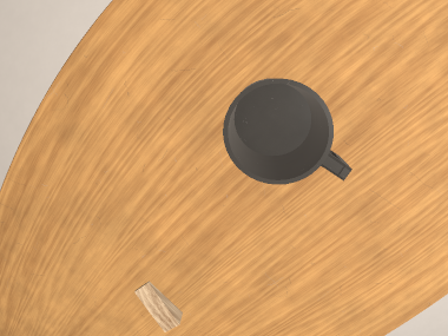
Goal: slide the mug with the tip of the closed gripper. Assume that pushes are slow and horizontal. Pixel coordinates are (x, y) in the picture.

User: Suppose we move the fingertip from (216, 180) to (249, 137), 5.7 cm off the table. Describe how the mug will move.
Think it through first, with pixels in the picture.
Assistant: In the picture, it goes mostly up.
The center of mass is at (281, 127). Projected to the push's height, it's at (283, 132).
The push's line passes left of the center of mass.
Pushing up, left of the center of mass, turns it clockwise.
Answer: It slides, and turns clockwise by about 20° (seen from above).
